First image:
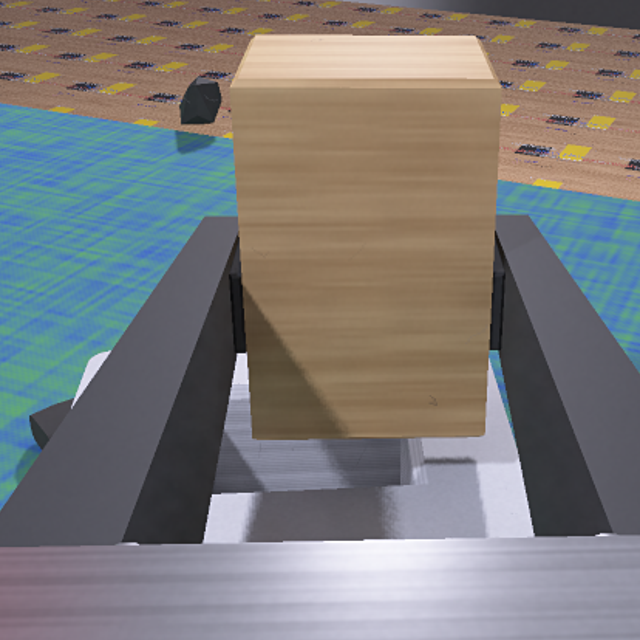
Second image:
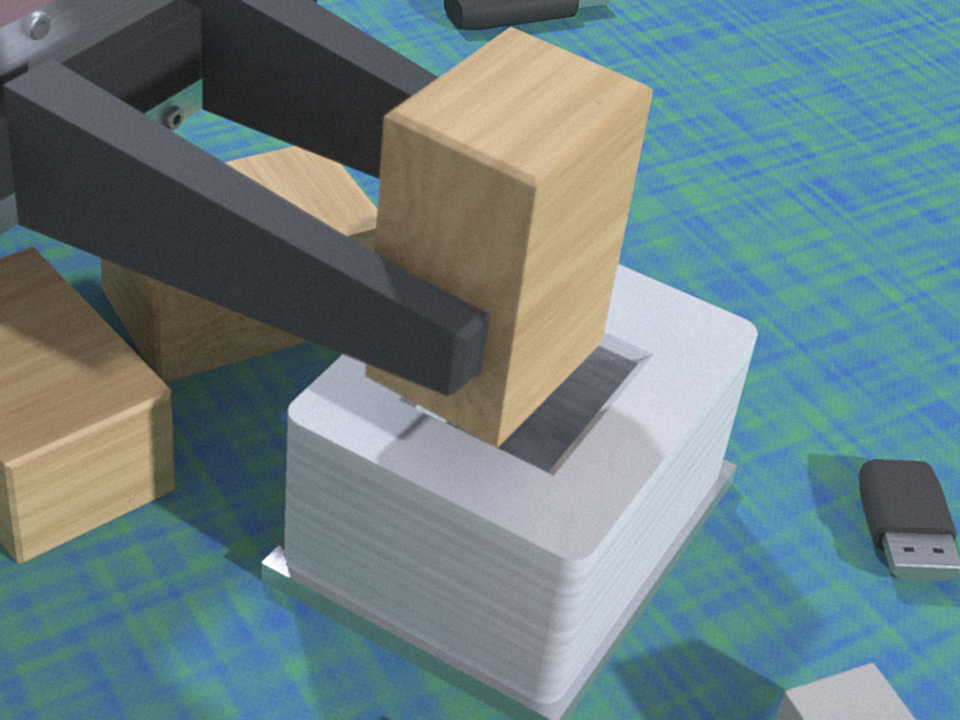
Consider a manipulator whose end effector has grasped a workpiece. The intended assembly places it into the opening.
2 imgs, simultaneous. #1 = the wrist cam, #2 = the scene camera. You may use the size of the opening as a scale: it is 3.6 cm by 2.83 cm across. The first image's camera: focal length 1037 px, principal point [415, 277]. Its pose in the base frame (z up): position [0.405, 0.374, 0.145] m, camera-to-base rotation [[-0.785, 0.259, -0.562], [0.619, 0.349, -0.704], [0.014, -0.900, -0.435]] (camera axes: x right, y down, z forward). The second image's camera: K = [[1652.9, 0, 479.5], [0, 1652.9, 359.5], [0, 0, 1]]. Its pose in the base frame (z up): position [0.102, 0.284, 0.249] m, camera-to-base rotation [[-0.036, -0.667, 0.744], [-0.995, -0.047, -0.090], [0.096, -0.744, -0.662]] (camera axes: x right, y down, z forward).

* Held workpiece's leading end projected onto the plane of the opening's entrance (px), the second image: [480, 401]
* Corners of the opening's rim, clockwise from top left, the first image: [203, 391], [400, 383], [415, 477], [186, 487]
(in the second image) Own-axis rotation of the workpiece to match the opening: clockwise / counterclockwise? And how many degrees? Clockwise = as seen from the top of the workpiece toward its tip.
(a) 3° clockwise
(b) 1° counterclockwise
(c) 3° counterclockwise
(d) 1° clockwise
c
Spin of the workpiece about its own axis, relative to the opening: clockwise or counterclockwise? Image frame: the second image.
Clockwise
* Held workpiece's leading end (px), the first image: [368, 394]
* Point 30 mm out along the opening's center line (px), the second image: [549, 249]
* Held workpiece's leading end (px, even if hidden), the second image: [485, 362]
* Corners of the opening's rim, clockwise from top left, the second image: [512, 297], [640, 355], [549, 464], [413, 398]
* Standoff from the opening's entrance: 9.4 mm
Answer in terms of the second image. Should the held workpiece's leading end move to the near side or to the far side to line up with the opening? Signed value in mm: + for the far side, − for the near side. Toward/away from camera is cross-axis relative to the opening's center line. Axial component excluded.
+8.5
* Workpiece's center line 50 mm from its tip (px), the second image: [518, 128]
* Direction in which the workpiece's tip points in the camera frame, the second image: [-0.10, 0.74, 0.66]
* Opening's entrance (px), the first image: [302, 431]
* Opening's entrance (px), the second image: [529, 376]
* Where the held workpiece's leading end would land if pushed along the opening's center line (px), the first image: [369, 442]
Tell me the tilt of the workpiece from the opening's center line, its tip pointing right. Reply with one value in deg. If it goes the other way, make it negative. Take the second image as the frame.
0
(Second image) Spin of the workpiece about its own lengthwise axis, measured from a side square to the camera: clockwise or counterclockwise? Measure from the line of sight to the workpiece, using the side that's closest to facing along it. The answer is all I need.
Clockwise
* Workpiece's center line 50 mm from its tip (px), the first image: [366, 95]
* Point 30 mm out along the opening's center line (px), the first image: [296, 272]
